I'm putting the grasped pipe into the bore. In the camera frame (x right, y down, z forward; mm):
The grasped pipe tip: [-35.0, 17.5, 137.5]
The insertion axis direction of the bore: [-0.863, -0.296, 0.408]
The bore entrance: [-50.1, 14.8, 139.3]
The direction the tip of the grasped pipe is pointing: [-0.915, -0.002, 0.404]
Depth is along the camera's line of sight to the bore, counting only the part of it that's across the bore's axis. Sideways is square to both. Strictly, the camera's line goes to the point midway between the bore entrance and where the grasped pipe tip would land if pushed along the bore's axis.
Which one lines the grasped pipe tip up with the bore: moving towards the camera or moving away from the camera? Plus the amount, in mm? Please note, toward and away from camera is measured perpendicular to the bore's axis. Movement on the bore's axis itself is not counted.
Towards, 4 mm

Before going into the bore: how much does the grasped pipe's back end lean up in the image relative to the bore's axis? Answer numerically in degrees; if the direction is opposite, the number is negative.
16

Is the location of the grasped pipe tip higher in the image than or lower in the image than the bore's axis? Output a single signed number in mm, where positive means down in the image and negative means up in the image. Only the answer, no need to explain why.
-3
